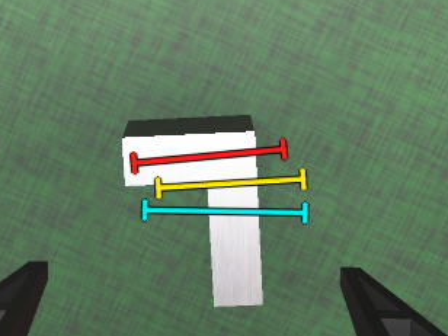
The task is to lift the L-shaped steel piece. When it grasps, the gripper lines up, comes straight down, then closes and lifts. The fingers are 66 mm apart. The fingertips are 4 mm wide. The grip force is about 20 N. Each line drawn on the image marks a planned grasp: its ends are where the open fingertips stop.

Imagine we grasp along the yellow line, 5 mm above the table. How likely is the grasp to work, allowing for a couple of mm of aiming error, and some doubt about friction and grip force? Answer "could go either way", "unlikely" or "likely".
likely
